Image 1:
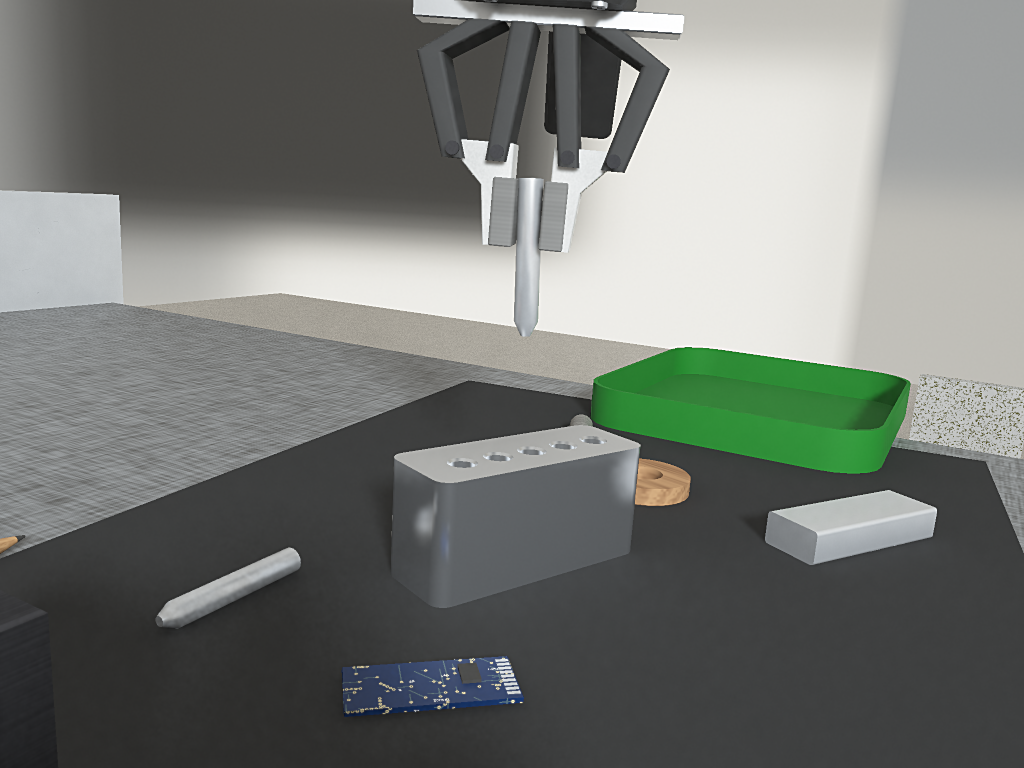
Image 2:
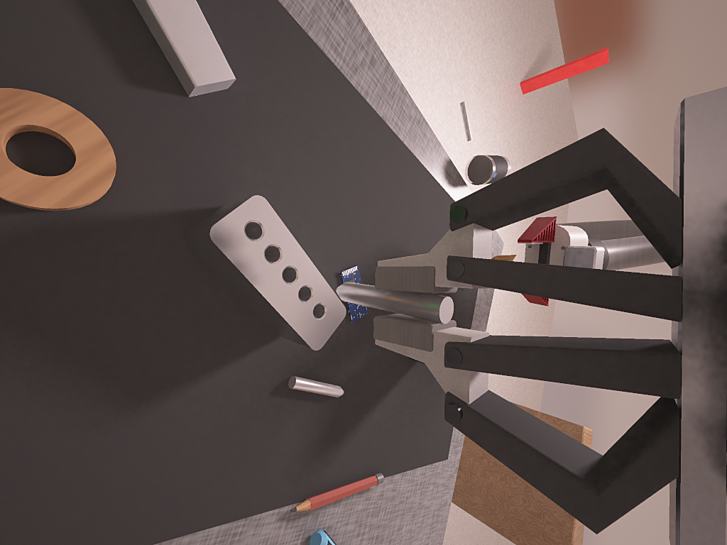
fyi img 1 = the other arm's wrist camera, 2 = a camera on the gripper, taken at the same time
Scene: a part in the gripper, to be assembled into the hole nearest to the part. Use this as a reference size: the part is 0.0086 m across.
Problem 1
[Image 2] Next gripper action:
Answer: Shift the part 5 mm toward the top of the picture and 1 mm toward the viewer. Then guide it straight in.
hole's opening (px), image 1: (531, 450)
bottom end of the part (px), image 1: (525, 335)
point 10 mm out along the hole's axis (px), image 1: (533, 424)
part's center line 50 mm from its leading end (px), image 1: (530, 190)
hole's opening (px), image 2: (290, 275)
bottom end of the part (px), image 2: (339, 290)
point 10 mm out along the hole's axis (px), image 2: (300, 275)
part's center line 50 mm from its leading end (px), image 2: (435, 308)
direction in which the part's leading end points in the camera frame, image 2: [-0.69, -0.07, 0.72]
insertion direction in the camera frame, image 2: [-0.71, -0.04, 0.70]
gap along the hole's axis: 42 mm
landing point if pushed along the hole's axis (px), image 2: (290, 284)
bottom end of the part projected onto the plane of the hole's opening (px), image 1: (517, 449)
